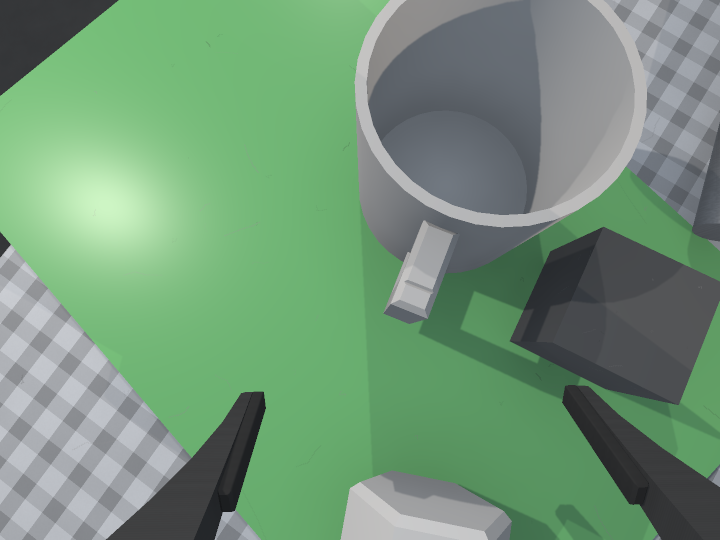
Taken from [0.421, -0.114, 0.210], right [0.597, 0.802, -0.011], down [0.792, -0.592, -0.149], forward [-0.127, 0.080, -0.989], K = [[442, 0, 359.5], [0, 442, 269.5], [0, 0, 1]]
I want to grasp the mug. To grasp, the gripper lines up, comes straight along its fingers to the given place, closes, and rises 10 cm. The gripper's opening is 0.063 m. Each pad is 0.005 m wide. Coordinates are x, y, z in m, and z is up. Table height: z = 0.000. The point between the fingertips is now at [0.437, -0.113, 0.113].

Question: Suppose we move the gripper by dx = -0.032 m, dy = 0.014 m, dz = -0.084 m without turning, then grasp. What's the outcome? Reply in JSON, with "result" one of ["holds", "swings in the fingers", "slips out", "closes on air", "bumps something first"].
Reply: {"result": "holds"}

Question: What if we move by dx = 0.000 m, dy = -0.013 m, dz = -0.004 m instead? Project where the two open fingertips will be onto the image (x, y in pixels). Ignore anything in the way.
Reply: [220, 433] and [507, 428]

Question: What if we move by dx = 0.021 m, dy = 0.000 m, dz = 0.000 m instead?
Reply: [323, 483] and [629, 477]
